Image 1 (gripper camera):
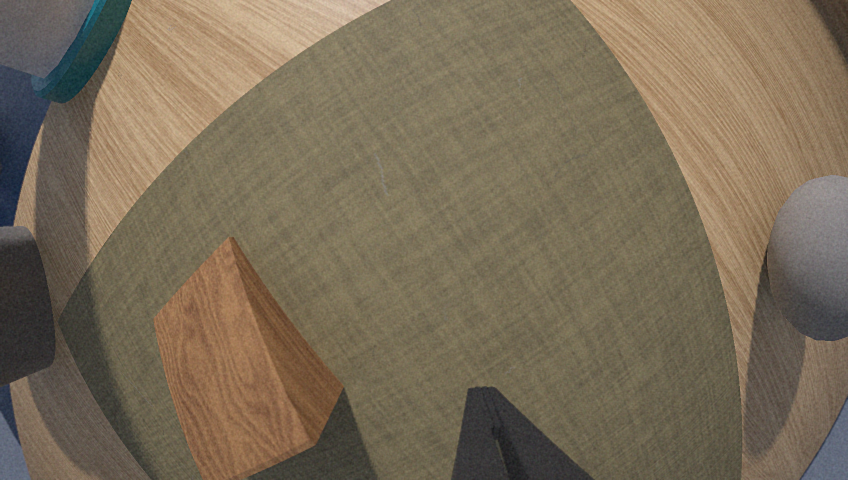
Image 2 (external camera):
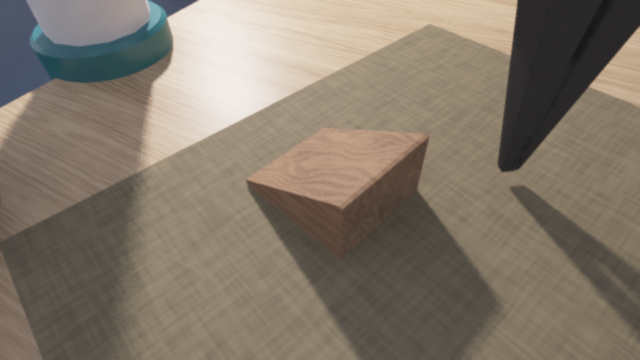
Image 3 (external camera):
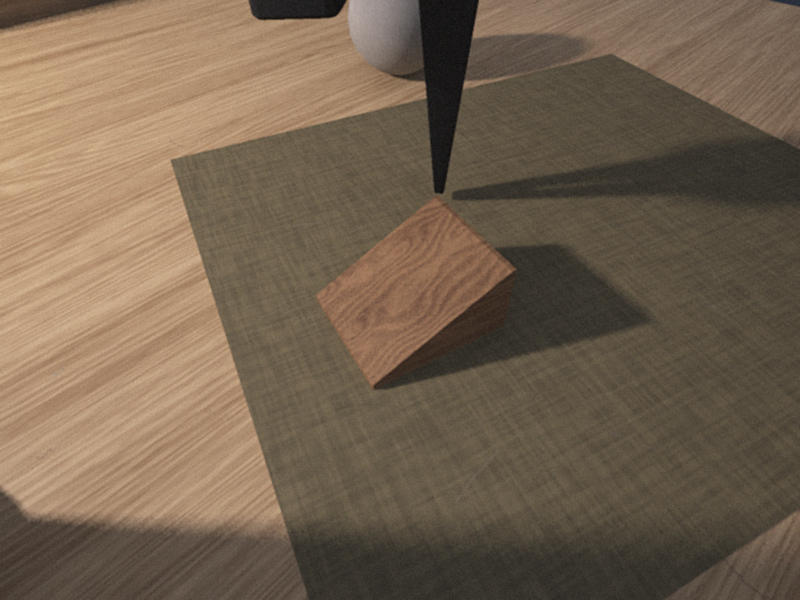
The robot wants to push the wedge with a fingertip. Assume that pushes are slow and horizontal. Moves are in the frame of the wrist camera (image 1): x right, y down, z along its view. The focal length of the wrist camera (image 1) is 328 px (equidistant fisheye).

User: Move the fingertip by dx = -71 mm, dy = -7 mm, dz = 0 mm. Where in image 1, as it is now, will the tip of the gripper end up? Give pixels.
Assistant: (261, 364)

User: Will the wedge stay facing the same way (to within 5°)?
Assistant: Yes

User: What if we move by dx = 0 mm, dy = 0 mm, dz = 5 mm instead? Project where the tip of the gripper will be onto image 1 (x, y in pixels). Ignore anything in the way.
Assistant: (477, 385)

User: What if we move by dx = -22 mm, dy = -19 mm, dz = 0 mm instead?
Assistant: (407, 336)
